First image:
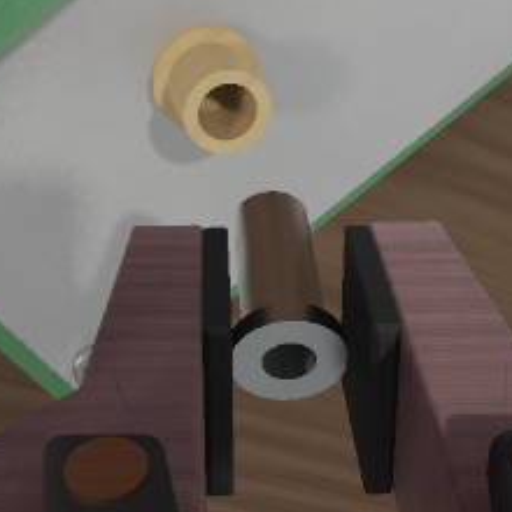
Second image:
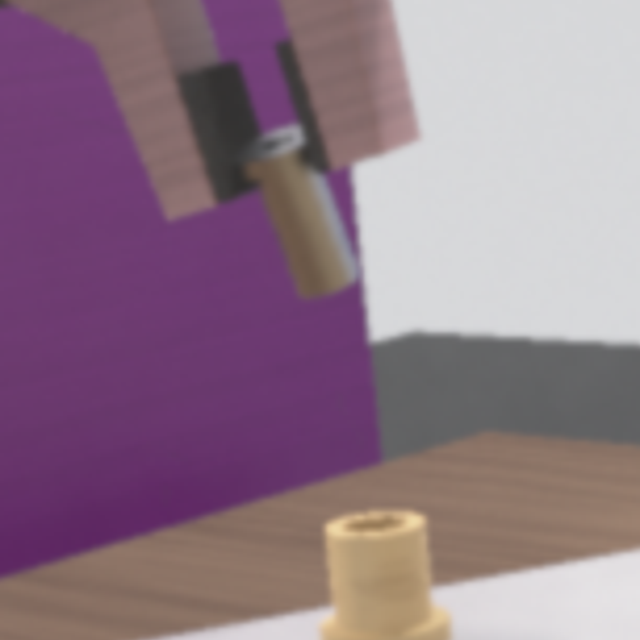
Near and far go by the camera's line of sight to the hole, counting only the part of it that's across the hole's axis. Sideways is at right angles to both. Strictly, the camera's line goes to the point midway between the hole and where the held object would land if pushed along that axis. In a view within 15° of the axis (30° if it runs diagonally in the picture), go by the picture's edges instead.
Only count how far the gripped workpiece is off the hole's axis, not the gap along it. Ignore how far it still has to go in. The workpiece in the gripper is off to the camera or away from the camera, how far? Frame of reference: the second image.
Away from the camera, 1 mm.

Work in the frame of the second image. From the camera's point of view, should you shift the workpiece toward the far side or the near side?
The near side

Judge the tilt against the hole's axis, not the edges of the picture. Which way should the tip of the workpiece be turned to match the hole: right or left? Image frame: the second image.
Left

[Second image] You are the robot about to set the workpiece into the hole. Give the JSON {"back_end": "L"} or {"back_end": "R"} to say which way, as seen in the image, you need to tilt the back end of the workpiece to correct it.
{"back_end": "R"}

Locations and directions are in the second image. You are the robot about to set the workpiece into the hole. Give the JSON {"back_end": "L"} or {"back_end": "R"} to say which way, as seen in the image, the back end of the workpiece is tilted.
{"back_end": "L"}

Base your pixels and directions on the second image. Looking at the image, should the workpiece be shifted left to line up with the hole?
No

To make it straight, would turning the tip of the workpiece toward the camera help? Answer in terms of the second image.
Yes

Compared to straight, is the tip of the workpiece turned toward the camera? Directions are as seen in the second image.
No

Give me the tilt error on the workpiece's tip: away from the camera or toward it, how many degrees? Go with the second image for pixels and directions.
Away from the camera, 11°
